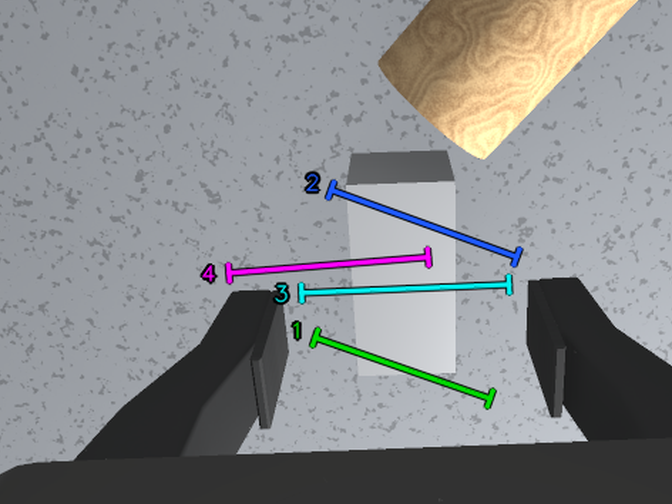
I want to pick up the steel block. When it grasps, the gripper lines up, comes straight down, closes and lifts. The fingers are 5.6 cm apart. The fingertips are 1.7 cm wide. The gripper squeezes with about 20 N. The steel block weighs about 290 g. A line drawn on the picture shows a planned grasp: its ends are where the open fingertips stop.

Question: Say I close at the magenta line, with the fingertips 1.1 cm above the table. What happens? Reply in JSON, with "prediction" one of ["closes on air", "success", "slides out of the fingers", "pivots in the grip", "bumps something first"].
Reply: {"prediction": "bumps something first"}
